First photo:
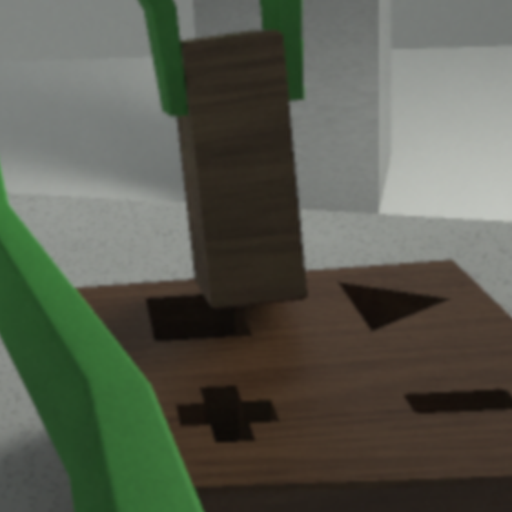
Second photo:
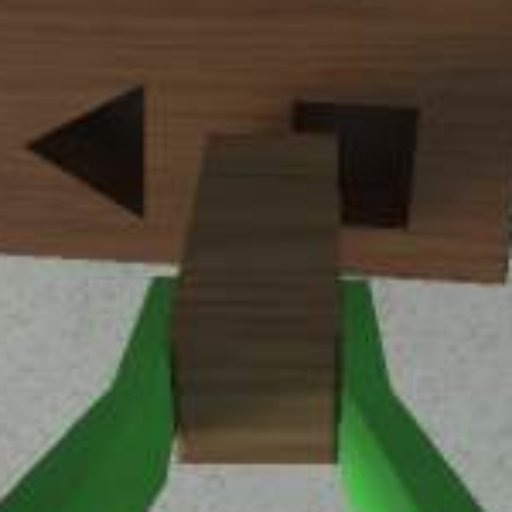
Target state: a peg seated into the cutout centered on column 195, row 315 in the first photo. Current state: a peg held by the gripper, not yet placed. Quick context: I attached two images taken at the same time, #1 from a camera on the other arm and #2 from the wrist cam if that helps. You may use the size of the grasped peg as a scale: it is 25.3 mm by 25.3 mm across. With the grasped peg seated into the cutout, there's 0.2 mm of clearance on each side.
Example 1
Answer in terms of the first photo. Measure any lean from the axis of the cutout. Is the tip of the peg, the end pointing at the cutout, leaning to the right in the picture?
Yes
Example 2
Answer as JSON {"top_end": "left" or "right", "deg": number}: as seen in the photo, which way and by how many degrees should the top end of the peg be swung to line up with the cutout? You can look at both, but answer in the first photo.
{"top_end": "right", "deg": 2.8}
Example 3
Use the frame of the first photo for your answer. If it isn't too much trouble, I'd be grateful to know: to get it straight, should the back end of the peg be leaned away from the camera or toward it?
Toward
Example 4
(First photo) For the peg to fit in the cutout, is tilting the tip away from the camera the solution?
Yes
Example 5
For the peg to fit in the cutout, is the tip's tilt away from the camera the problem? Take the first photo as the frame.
No
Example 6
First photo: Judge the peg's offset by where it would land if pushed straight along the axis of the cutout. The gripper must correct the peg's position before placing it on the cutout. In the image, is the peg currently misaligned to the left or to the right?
To the right
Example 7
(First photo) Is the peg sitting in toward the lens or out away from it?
out
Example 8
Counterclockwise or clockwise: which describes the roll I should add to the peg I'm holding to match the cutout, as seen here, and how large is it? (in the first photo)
Clockwise, 2.7°.
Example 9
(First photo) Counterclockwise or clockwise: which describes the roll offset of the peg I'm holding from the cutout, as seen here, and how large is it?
Counterclockwise, 2.7°.
